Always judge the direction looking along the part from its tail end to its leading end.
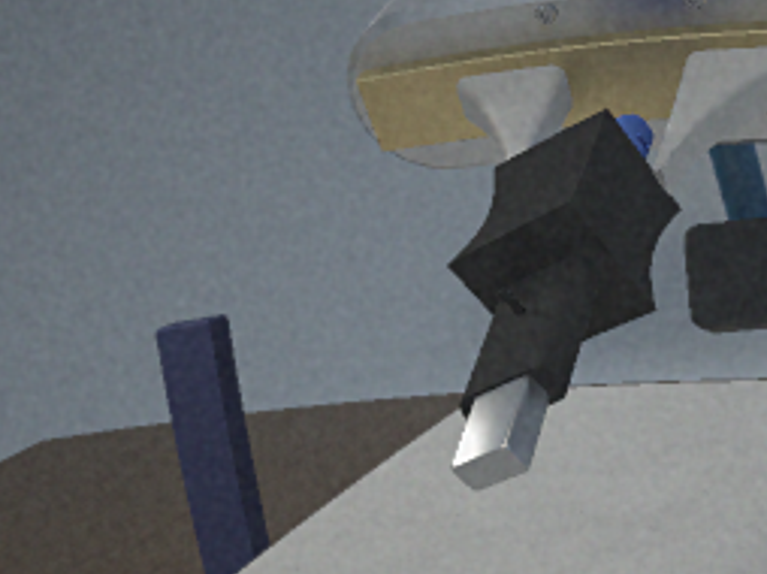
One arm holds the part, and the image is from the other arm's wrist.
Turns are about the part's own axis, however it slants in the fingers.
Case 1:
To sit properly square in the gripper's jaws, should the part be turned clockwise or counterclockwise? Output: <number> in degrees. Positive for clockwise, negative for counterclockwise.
-23

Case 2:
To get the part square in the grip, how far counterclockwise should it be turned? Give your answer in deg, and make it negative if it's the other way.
23

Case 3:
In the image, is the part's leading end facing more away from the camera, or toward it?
toward
